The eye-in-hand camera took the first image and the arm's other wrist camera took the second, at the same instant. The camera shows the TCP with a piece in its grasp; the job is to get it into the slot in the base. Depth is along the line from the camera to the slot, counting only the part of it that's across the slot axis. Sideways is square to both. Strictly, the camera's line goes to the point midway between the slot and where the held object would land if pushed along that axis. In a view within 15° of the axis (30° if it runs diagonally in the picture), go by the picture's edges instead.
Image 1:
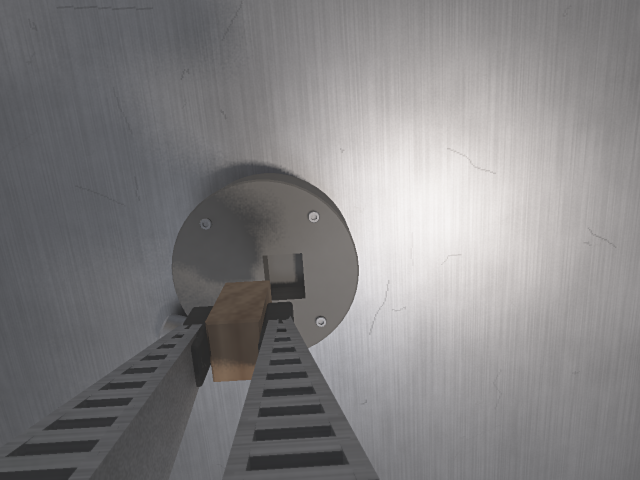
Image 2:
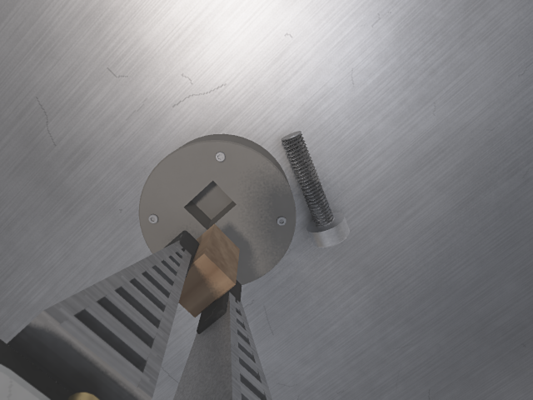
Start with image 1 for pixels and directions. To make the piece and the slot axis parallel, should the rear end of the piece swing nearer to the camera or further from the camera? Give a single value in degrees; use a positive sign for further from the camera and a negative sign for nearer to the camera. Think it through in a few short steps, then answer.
Tip at [250, 306]
30 mm back along its center line: [236, 351]
If it were straight, that would be at [234, 349]
The difference has a component of 1.4 px further from the camera
At about 3.22 px/mm, that's 1.4 / 3.22 = 0.4 mm
Its rear end leans asin(0.4 / 30) = 1° that way, so its tip points nearer to the camera
So: -1
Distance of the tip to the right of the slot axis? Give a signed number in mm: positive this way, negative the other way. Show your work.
Tip at [250, 306], slot at [284, 277]
Gap along the axis ≈ 34.7 mm
Pushed straight in, it lands at [262, 273]
Its miss has a component of 22.1 px to the left
Scale that way ≈ 2.32 px/mm
Offset = 22.1 / 2.32 = 9.5 mm
So: -9.5
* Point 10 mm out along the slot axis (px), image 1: [282, 285]
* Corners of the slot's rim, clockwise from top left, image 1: [262, 255], [302, 253], [305, 298], [267, 301]
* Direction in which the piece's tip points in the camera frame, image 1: [-0.03, -0.27, 0.96]
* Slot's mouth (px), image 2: [210, 205]
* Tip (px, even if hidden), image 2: [210, 250]
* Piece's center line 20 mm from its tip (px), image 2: [203, 272]
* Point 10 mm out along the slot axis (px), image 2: [207, 212]
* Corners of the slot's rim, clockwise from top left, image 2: [183, 207], [212, 180], [236, 204], [207, 230]
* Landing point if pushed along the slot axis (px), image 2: [219, 221]
